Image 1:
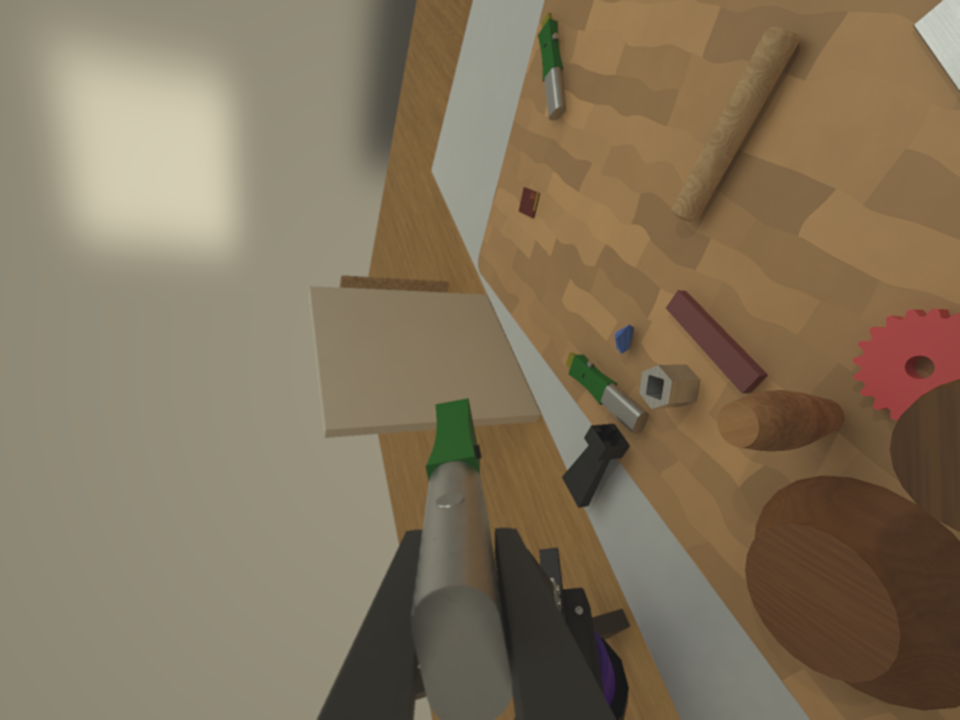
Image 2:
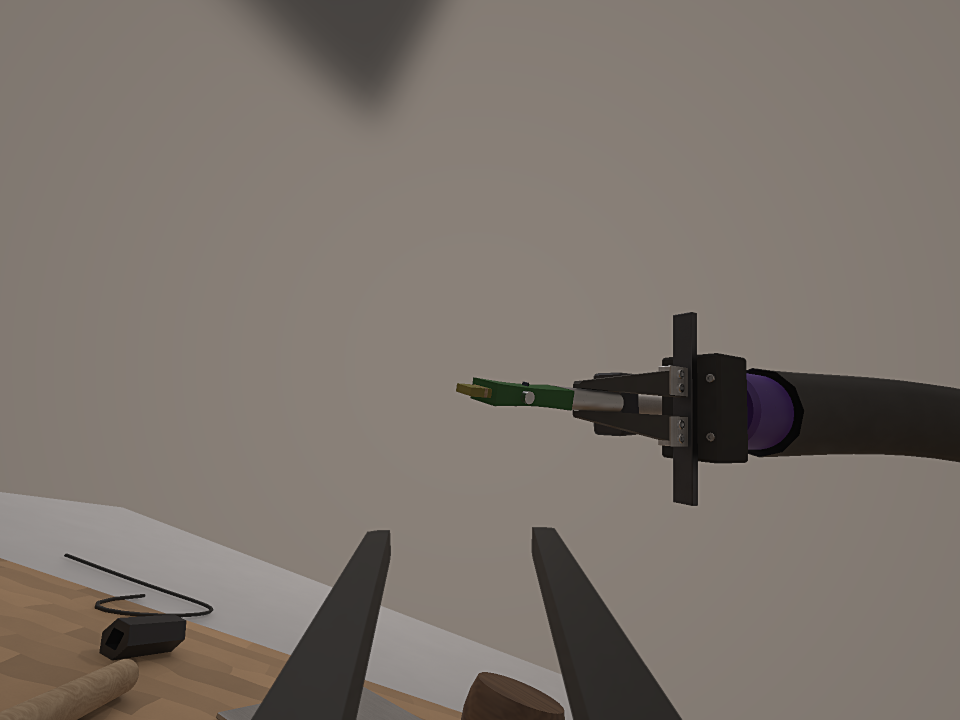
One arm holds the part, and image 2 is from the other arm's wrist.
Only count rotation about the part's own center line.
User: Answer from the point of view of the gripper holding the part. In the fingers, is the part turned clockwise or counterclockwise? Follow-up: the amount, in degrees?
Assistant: Counterclockwise, 10°
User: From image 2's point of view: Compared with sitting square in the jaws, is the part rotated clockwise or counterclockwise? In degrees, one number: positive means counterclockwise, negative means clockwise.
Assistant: -10
